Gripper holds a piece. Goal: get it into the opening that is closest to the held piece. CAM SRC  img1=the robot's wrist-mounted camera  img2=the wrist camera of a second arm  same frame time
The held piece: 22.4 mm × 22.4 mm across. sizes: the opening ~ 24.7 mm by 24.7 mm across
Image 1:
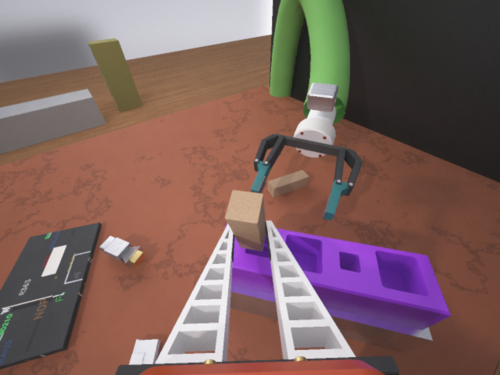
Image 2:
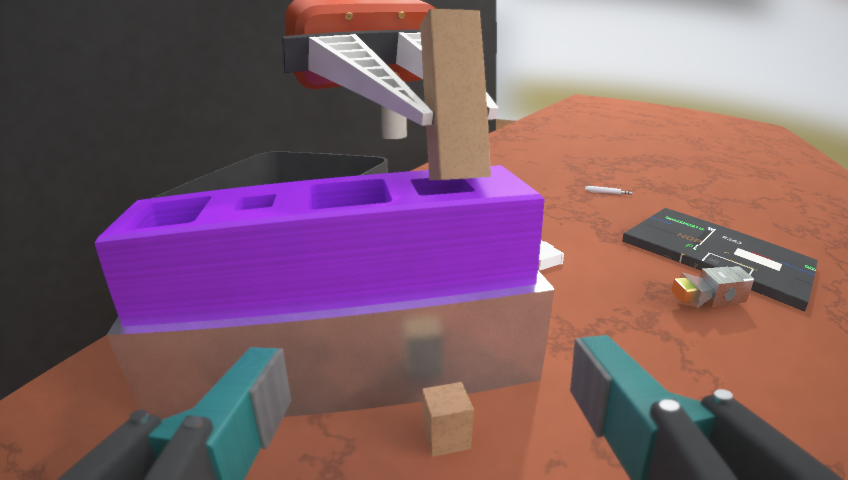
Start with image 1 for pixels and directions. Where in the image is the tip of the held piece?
(253, 238)

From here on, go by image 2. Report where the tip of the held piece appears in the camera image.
(459, 178)

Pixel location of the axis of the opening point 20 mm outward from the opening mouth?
(441, 140)

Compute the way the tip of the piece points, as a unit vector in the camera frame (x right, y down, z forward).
[0.06, 0.99, 0.14]

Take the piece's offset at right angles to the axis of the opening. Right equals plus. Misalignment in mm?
7.7 mm

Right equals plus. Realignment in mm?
-7.7 mm

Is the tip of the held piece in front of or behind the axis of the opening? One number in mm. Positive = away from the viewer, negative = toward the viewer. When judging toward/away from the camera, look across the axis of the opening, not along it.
-1.4

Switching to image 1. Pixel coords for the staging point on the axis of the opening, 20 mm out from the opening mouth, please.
(260, 232)

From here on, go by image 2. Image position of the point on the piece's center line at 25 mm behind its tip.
(455, 121)

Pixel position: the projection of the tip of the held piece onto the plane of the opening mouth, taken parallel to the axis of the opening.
(459, 186)

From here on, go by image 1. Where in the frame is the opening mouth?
(260, 244)

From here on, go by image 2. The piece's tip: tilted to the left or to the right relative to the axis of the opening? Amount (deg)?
3° right

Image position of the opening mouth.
(441, 185)

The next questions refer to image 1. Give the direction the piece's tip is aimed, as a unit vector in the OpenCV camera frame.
[0.11, 0.51, 0.85]

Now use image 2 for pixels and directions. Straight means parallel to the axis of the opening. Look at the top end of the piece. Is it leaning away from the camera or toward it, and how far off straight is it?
Away from the camera, 16 degrees

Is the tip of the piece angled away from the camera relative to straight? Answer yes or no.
no

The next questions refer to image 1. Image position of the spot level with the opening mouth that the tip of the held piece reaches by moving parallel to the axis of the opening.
(253, 240)

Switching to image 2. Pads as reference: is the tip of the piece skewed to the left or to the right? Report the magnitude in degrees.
5° left

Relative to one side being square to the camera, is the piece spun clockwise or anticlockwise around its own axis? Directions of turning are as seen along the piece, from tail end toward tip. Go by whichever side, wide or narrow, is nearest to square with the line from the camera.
anticlockwise

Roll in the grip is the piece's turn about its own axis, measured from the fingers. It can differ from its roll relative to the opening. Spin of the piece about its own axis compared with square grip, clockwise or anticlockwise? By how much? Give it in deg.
13° clockwise

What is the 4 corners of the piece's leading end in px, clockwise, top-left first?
(428, 179), (475, 177), (491, 177), (439, 179)

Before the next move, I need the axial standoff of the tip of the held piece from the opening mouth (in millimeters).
3.5
